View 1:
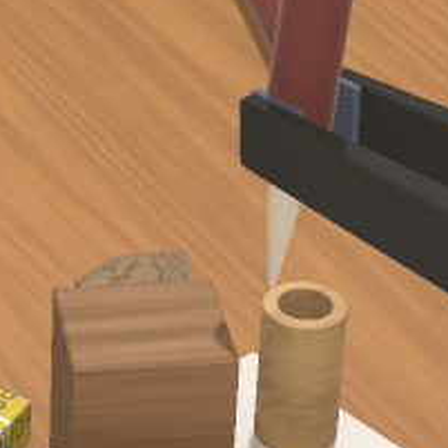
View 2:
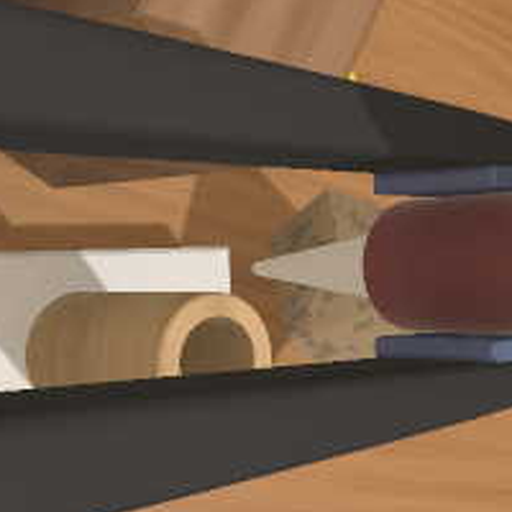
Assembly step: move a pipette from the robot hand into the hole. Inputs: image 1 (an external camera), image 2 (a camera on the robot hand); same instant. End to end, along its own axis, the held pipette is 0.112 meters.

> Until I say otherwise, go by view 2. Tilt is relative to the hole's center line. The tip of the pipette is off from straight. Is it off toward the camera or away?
away
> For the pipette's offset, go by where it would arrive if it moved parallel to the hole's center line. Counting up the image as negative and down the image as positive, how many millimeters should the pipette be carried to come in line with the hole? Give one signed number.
+13 mm
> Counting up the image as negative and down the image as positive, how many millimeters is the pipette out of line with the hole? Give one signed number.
-13 mm
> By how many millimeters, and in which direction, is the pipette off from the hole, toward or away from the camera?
2 mm toward the camera
